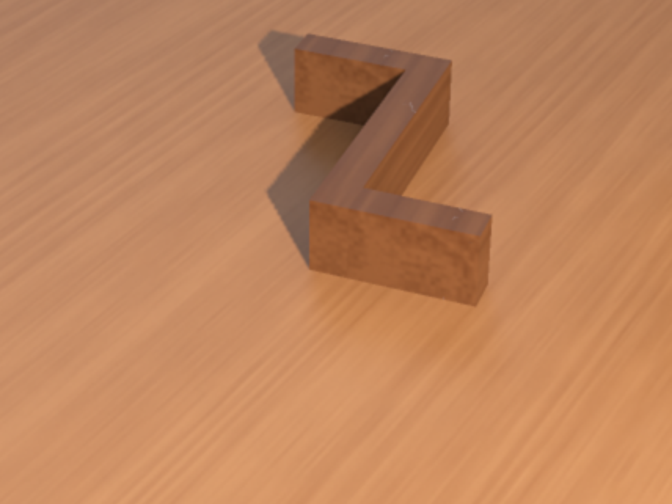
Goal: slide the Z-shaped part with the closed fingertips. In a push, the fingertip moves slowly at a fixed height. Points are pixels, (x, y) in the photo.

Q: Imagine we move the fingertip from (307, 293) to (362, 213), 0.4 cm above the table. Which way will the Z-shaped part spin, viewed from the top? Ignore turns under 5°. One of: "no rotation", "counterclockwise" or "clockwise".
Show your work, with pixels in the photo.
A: In the photo, it goes mostly up.
The center of mass is at (384, 158). Projected to the push's height, it's at (384, 181).
The push's line passes through the center of mass.
Pushing up, through the center of mass, slides it with almost no turn.
Answer: no rotation
